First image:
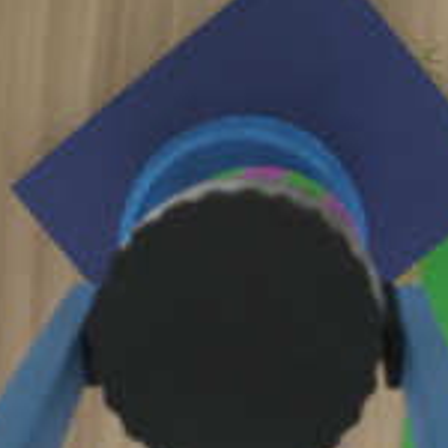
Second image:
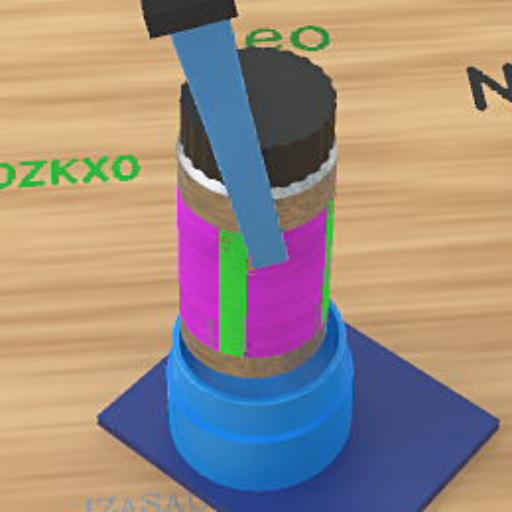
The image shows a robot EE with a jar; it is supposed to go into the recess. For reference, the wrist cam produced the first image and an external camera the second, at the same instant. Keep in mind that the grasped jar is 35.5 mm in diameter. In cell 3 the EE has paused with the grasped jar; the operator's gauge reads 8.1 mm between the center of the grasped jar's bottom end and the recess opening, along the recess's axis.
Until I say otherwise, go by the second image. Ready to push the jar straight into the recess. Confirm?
Not yet. Move the jar 4 mm away from the camera. Then guide it straight in.
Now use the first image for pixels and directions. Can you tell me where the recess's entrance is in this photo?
(239, 251)
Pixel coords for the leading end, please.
(261, 268)
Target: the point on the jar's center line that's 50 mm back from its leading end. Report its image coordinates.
(246, 311)
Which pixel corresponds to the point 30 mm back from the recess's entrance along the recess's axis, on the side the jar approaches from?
(230, 276)
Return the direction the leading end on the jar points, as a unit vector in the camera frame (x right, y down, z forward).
[-0.06, -0.11, 0.99]
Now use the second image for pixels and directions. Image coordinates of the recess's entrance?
(259, 334)
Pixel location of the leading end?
(253, 326)
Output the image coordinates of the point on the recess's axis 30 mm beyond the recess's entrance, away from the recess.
(257, 250)
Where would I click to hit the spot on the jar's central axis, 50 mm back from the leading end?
(256, 175)
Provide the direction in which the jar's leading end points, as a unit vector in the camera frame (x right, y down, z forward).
[-0.06, 0.78, 0.62]
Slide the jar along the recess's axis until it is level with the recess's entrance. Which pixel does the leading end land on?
(254, 348)
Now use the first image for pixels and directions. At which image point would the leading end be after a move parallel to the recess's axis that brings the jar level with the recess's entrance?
(262, 262)
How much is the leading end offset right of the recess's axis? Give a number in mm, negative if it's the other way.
4
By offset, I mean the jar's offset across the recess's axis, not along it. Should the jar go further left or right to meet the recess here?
left
